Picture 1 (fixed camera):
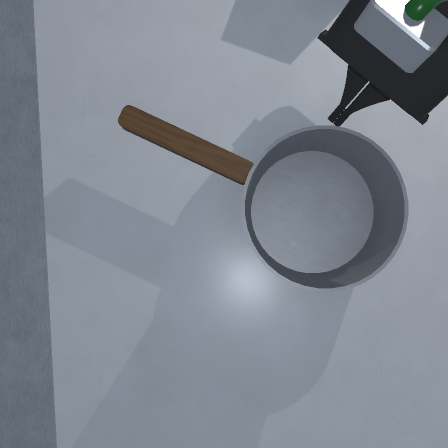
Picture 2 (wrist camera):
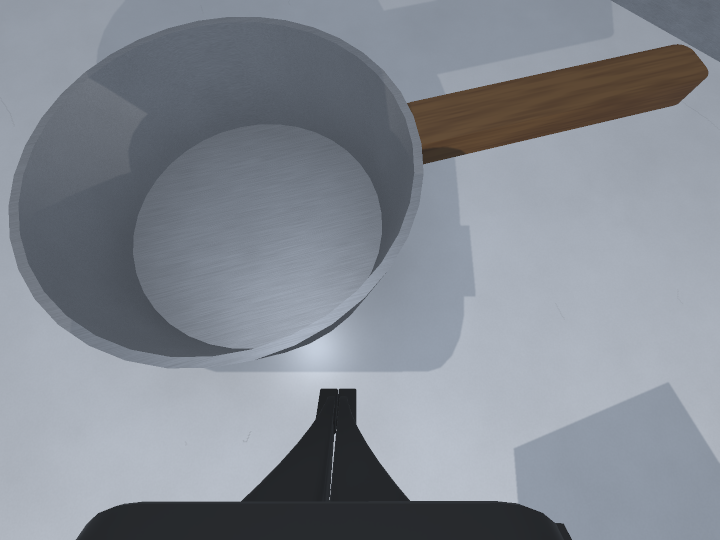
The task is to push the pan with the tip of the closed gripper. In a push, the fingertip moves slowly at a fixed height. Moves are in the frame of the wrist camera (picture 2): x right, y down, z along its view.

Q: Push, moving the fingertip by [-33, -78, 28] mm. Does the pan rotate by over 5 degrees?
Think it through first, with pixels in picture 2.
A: The push goes from [338, 394] to [276, 219].
In picture 2, it goes mostly up.
The center of mass is at [266, 203]. Projected to the push's height, it's at [270, 212].
The push's line passes through the center of mass.
Pushing up, through the center of mass, slides it with almost no turn.
Answer: No
